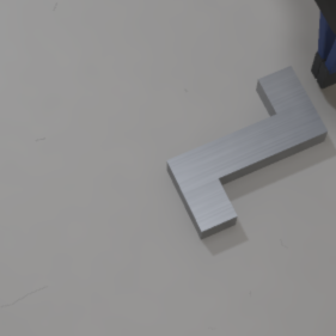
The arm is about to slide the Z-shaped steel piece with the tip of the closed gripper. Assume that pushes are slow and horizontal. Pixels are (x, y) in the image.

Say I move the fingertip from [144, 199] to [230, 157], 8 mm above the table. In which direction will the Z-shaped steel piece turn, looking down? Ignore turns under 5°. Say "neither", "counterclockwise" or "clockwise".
neither

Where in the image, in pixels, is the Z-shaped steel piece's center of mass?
[247, 150]

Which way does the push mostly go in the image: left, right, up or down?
right
